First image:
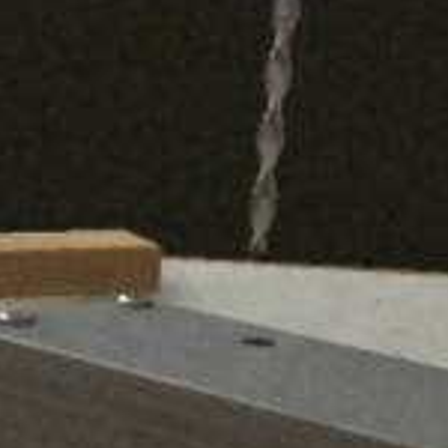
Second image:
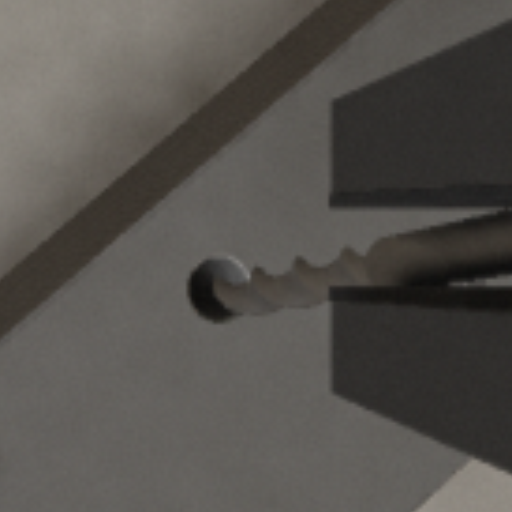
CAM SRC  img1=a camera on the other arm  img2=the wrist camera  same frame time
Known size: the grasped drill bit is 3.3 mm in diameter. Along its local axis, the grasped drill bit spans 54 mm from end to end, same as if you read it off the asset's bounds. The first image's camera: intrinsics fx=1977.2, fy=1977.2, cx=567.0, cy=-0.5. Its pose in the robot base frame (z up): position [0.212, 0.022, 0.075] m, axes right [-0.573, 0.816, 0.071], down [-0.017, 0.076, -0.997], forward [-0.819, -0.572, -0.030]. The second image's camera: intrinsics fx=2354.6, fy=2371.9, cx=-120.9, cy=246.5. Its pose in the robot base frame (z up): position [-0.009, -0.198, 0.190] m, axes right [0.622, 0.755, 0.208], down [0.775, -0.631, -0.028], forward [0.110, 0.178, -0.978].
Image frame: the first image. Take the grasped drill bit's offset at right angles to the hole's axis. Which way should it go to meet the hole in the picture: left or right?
Right
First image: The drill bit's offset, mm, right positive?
-1.1 mm
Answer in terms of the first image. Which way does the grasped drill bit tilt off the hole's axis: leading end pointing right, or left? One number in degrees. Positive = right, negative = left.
-3
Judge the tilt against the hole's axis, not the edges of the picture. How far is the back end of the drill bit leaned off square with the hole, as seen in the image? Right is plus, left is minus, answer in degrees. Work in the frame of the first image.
3°
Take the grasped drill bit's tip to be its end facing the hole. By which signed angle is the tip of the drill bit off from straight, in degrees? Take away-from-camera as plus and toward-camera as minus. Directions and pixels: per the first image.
-3°
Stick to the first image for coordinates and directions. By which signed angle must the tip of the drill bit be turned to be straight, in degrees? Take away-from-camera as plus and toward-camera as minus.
+3°
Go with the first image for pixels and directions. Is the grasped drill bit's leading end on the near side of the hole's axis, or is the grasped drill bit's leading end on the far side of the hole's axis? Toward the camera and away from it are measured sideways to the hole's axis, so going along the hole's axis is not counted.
far side
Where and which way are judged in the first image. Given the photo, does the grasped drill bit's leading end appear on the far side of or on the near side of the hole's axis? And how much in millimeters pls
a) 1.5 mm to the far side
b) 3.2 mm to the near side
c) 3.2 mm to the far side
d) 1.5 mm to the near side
c
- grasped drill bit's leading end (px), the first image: [257, 251]
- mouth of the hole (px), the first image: [260, 341]
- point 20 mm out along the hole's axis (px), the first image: [271, 183]
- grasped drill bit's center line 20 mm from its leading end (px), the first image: [275, 95]
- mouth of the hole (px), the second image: [219, 288]
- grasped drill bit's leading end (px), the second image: [229, 296]
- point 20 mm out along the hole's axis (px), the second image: [323, 285]
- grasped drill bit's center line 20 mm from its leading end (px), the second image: [330, 277]
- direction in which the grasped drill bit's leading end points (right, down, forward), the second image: [-0.17, 0.08, 0.98]
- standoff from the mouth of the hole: 10.9 mm
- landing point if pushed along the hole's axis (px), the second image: [178, 297]
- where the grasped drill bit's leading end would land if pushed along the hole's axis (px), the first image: [252, 336]
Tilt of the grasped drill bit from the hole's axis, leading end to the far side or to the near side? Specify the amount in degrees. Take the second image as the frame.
2 degrees to the far side
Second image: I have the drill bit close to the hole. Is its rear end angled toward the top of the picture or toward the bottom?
Top
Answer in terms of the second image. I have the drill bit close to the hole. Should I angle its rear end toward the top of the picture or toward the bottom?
Bottom
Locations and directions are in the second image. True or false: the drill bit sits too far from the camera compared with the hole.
False
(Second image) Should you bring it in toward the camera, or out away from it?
Out away from it
